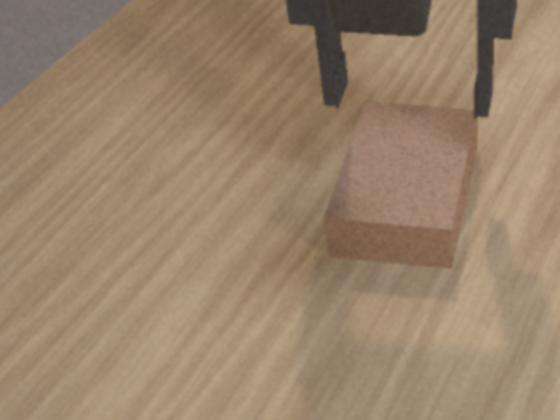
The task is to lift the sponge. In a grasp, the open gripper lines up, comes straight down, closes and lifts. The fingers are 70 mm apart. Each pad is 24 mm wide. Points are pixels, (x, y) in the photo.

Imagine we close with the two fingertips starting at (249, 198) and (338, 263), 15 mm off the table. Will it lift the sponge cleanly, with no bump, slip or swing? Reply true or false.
false
